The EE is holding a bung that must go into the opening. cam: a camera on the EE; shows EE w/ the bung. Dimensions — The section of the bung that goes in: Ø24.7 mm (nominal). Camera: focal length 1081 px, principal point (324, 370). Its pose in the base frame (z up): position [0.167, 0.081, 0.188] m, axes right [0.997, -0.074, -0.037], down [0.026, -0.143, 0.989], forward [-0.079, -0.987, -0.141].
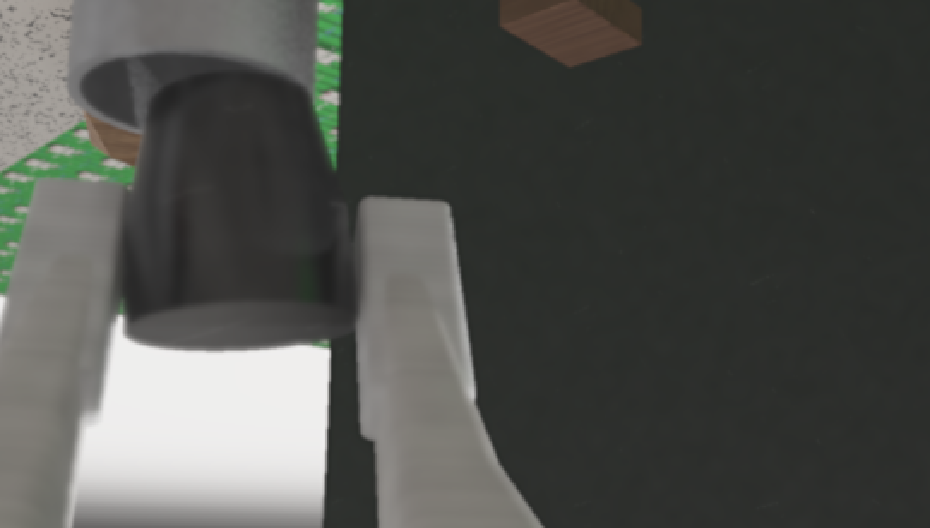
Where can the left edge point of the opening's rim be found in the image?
(80, 90)
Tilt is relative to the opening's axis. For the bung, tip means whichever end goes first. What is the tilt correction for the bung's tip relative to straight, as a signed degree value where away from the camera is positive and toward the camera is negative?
-2.2°
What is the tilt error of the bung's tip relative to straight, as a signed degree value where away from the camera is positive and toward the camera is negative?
+2.2°
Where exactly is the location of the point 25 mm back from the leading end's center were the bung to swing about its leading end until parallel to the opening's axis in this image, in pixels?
(219, 323)
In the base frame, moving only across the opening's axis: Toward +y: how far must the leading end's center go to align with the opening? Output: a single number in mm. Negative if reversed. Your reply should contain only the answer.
-0.8
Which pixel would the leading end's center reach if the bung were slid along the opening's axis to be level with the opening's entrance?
(231, 97)
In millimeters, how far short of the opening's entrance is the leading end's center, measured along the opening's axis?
1.1 mm
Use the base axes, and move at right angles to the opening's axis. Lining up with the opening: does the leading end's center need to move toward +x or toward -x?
-x
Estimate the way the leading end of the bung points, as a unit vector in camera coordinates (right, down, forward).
[-0.07, -0.98, 0.17]
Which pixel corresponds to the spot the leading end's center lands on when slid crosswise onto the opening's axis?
(191, 109)
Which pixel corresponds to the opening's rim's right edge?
(301, 109)
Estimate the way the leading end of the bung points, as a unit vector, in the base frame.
[-0.10, -0.02, -0.99]
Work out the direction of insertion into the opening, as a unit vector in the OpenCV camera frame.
[0.04, -0.99, 0.14]
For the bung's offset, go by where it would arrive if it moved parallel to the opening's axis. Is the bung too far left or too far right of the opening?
right
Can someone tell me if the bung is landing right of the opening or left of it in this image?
It's landing right of it.
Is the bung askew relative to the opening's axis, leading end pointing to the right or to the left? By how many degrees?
left, 5.7°
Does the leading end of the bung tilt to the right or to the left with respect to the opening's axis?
left
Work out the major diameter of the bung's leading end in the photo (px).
163 px
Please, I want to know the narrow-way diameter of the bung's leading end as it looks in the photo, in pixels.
67 px
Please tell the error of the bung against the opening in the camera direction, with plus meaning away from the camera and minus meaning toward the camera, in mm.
-1.7 mm
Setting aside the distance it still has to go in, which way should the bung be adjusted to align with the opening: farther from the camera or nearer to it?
Farther
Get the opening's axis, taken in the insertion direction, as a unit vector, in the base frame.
[0.00, 0.00, -1.00]
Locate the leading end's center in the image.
(231, 107)
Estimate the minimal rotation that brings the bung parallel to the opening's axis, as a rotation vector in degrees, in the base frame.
[1, -6, 0]
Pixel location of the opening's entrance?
(191, 100)
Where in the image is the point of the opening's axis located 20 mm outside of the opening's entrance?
(182, 269)
